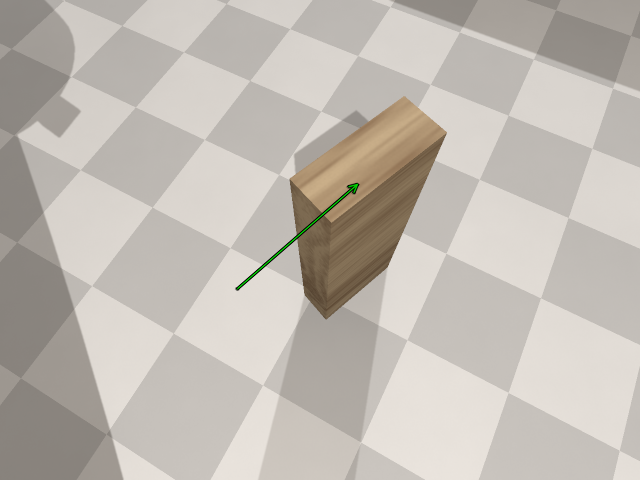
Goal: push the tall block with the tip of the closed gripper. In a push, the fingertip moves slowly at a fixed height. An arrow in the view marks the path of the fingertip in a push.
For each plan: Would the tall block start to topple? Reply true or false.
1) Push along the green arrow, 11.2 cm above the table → true
